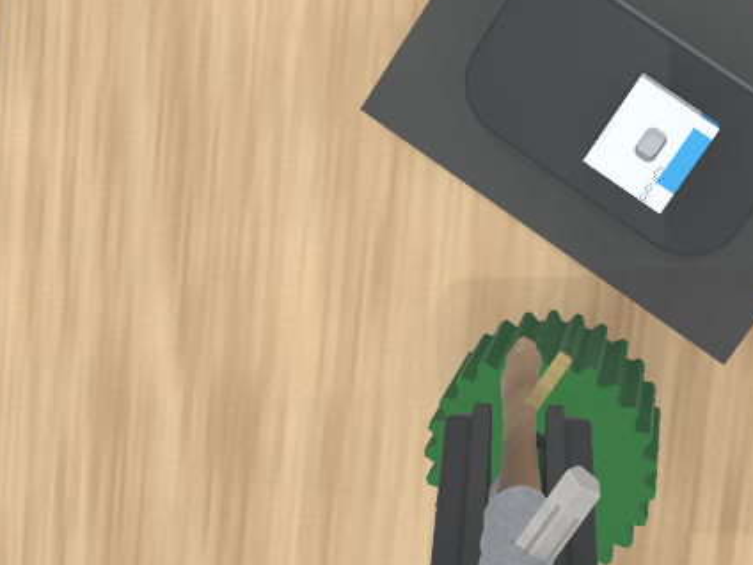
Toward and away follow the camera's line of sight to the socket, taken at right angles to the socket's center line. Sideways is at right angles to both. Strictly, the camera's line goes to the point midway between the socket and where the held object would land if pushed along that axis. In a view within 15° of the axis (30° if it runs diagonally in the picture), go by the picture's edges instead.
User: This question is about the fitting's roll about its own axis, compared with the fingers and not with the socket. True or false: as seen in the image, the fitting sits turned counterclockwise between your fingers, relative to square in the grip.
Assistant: False
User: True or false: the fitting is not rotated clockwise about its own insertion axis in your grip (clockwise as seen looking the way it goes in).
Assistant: False
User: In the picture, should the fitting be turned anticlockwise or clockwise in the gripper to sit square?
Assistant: anticlockwise
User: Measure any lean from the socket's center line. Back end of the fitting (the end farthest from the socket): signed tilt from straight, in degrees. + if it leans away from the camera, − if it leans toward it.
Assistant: 3.0°
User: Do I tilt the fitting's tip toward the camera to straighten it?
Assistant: No.
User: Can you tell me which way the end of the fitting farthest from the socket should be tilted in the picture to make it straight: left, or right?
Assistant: Left
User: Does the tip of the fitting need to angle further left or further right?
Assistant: Further right
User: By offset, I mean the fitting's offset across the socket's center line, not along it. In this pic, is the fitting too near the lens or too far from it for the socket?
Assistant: Too far
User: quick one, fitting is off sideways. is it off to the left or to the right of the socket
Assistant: to the left
